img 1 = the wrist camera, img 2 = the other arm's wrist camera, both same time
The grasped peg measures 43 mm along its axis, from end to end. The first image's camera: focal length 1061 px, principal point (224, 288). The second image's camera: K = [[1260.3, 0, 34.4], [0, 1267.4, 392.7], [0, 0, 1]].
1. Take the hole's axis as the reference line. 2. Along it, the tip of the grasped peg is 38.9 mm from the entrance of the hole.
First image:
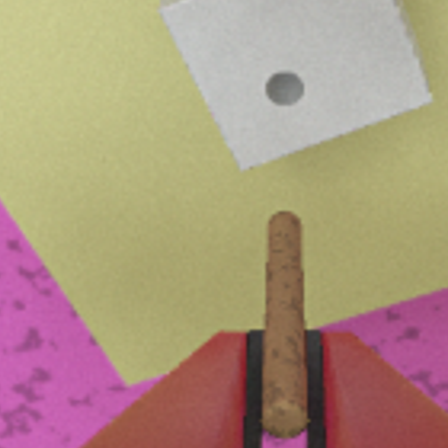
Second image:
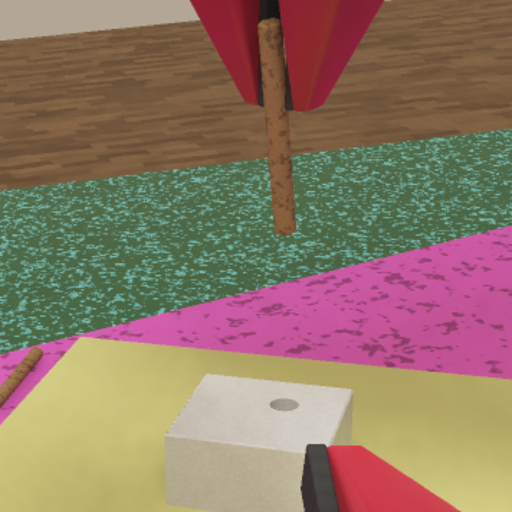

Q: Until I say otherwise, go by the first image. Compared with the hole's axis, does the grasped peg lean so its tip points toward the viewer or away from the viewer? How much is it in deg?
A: 8.5 degrees away

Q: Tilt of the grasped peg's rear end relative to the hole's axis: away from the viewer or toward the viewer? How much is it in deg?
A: 8.5 degrees toward
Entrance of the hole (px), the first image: (284, 89)
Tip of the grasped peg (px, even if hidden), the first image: (284, 224)
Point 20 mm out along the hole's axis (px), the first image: (284, 154)
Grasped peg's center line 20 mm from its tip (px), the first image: (284, 302)
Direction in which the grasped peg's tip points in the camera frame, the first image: [0.05, -0.49, 0.87]
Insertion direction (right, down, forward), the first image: [0.05, -0.62, 0.78]
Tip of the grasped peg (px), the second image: (285, 232)
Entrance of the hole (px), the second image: (284, 404)
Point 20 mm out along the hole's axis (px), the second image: (286, 318)
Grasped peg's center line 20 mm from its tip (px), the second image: (278, 138)
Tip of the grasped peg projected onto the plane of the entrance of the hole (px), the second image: (281, 406)
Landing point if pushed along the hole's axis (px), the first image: (284, 84)

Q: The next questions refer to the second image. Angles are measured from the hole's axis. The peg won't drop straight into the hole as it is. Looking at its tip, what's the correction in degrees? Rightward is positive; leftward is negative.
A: -4.9°
